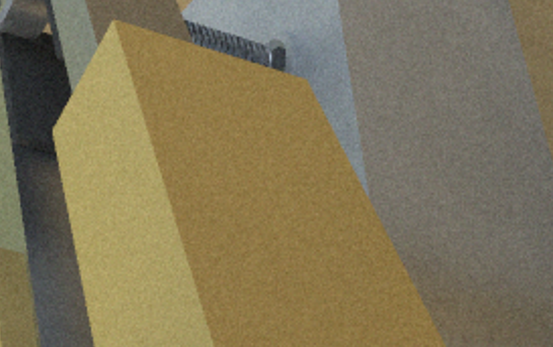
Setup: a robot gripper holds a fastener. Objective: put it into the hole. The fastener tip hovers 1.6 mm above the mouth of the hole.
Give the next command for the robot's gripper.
It's lined up and straight, so guide it straight in.

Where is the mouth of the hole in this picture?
[268, 67]

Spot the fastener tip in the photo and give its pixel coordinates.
[261, 65]

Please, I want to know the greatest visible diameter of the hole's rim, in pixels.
47

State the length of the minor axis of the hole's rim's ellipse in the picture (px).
24

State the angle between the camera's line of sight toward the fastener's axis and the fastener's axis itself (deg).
61

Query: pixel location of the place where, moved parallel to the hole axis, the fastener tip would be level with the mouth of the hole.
[268, 68]
